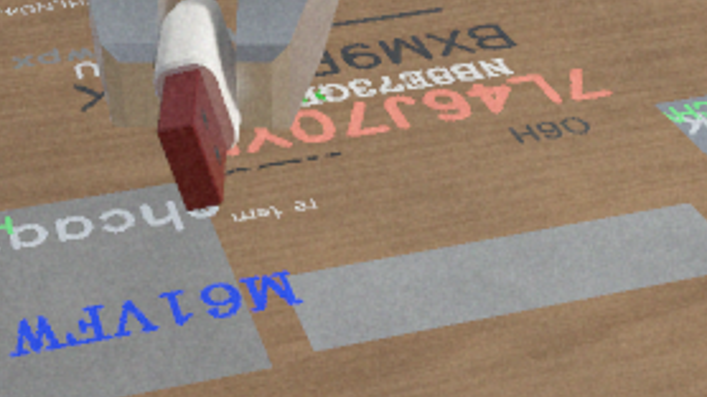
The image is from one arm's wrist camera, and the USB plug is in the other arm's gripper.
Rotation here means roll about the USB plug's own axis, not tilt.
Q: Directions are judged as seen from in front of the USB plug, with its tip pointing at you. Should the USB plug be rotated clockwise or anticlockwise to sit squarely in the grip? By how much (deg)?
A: 14.6° clockwise
